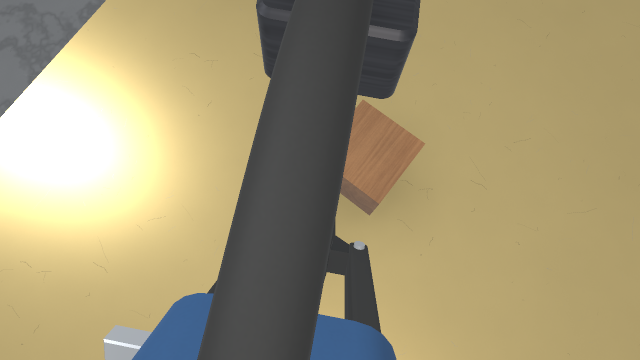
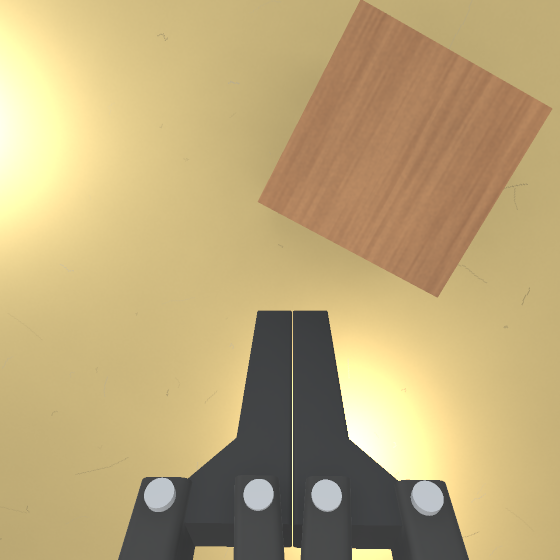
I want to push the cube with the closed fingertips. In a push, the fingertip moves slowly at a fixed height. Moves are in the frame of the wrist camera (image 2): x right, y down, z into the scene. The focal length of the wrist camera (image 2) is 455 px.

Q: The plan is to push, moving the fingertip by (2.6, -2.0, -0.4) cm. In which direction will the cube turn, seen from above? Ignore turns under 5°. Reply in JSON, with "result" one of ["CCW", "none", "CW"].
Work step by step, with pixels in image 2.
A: The push goes from (292, 326) to (409, 236).
In image 2, it goes mostly right.
The center of mass is at (380, 164). Projected to the push's height, it's at (390, 160).
The push's line passes below the center of mass.
Pushing right, below the center of mass, turns it counterclockwise.
Answer: {"result": "CCW"}
